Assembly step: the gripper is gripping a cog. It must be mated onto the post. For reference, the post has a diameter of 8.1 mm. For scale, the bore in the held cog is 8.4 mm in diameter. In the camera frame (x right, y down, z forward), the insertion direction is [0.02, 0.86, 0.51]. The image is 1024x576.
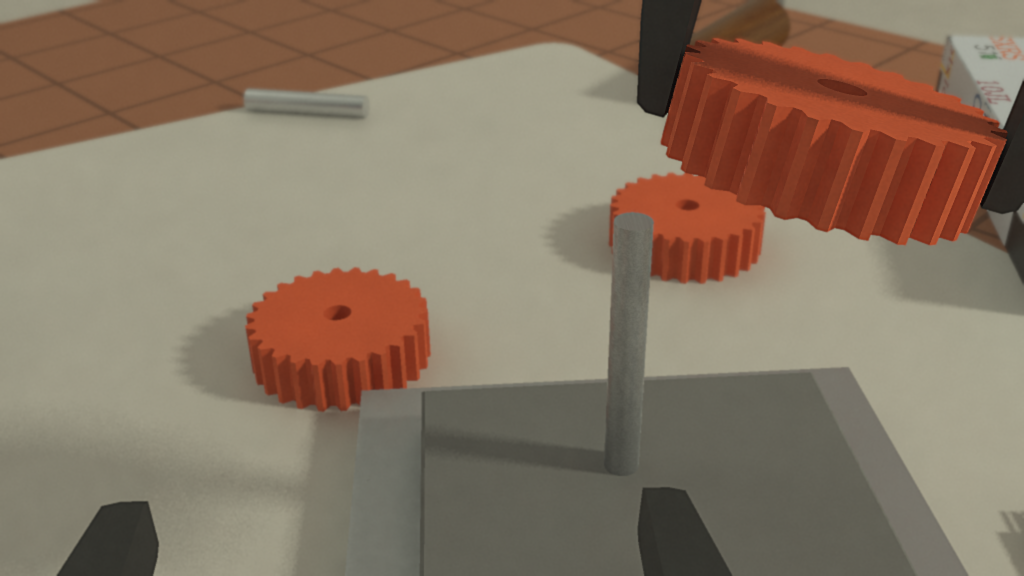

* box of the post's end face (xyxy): [613, 212, 653, 230]
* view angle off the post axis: 62.4°

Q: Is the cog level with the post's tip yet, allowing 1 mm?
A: no
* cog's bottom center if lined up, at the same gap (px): (638, 126)

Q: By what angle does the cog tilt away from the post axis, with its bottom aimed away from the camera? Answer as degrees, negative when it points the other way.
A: -7.2

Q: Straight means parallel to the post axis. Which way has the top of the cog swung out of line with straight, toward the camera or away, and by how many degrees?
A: Away from the camera, 7.2°
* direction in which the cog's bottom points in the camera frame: [-0.20, 0.88, 0.43]
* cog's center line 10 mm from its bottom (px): (830, 122)

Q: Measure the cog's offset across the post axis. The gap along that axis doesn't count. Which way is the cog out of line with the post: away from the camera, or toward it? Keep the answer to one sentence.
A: It is out of line toward the camera.
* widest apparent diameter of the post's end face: 40 px
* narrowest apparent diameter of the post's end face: 18 px

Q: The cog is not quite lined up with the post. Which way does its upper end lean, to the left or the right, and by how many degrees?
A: To the right, 10.9°

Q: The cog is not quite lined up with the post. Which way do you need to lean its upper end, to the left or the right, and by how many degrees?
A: To the left, 10.9°
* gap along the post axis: 20.5 mm
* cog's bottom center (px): (811, 176)
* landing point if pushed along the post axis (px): (796, 277)
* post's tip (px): (633, 221)
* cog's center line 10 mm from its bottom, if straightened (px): (819, 122)
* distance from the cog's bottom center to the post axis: 36.0 mm
